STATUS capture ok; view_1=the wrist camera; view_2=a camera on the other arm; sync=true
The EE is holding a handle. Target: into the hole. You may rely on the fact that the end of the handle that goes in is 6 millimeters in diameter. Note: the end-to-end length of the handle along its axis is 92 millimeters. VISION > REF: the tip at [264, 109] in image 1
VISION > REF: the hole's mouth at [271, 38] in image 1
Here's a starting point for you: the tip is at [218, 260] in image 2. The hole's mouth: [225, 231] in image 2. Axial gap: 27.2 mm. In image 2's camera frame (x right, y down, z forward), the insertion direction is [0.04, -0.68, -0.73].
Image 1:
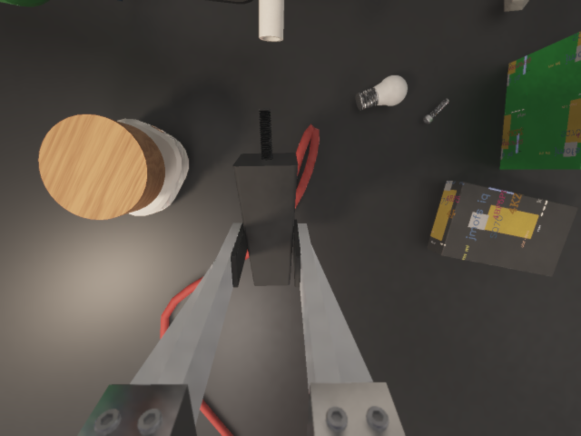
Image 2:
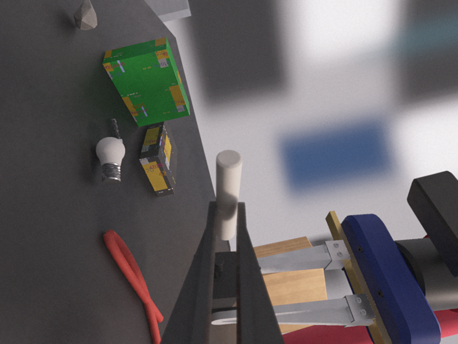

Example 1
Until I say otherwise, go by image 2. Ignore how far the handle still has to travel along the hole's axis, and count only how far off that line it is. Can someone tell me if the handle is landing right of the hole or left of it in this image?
It's landing left of it.
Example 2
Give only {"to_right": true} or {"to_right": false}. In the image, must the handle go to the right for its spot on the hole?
{"to_right": true}
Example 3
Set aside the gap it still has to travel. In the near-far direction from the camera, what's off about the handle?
It's too near the camera.
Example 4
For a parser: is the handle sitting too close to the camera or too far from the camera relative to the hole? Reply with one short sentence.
It is too close to the camera.
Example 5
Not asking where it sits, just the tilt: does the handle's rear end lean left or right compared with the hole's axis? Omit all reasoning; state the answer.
left
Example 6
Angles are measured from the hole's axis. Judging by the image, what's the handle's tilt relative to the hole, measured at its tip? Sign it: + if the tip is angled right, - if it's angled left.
2.8°
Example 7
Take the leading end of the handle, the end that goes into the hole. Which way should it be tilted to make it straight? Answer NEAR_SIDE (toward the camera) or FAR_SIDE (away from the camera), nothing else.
FAR_SIDE
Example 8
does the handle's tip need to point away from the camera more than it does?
yes
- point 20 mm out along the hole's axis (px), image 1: [270, 91]
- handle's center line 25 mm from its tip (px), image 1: [267, 162]
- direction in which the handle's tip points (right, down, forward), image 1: [-0.01, -0.91, -0.41]
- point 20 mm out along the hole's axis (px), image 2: [224, 249]
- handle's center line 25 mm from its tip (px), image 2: [216, 275]
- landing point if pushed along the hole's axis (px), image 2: [219, 237]
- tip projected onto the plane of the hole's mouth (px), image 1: [264, 40]
